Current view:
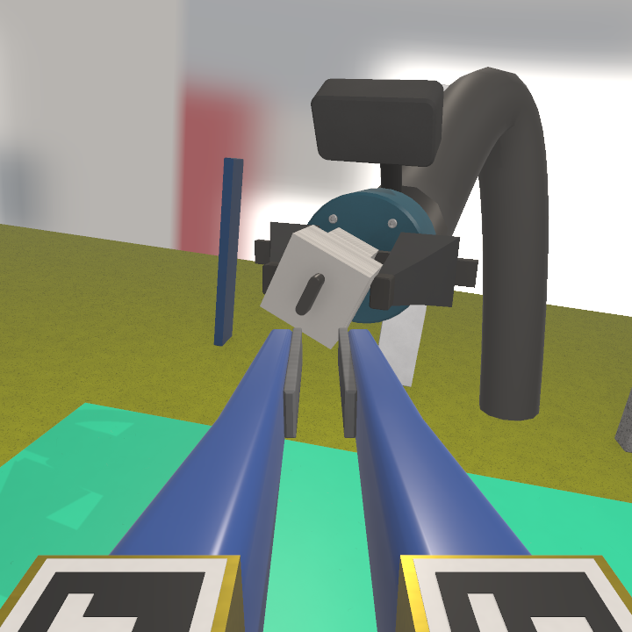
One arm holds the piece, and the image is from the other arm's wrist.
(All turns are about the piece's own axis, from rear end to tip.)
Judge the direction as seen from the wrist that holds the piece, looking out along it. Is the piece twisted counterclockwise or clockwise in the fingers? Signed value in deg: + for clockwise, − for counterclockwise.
-24.8

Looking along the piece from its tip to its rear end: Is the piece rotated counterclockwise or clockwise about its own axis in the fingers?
Clockwise

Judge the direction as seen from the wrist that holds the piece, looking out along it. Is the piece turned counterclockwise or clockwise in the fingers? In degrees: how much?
24.8 degrees counterclockwise

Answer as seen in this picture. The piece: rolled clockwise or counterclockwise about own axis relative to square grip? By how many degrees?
24.8 degrees clockwise
